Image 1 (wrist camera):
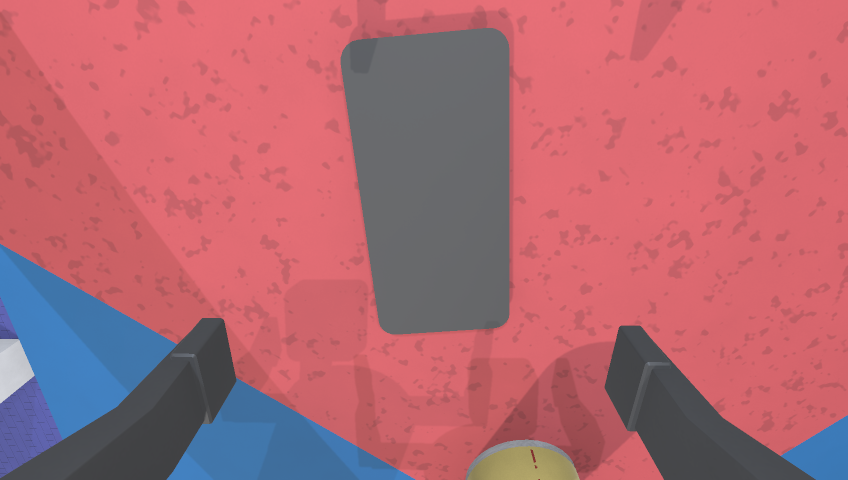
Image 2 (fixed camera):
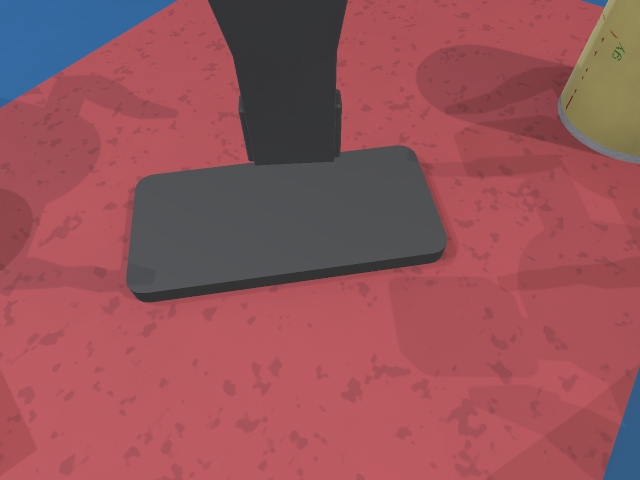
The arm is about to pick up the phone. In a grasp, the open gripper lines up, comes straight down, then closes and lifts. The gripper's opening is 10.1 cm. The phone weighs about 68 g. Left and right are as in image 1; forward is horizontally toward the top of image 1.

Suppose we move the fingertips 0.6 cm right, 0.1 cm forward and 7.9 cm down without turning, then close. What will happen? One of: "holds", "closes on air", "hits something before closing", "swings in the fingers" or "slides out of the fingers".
closes on air

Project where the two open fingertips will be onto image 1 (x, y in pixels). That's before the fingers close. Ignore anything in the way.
(321, 233) and (552, 237)

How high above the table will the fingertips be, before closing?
2.6 cm

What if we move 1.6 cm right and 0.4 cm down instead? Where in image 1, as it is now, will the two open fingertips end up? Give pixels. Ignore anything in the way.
(296, 341) and (663, 348)

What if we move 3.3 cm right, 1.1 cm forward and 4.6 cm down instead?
(372, 241) and (656, 246)

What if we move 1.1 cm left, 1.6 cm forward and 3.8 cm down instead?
(237, 239) and (541, 245)
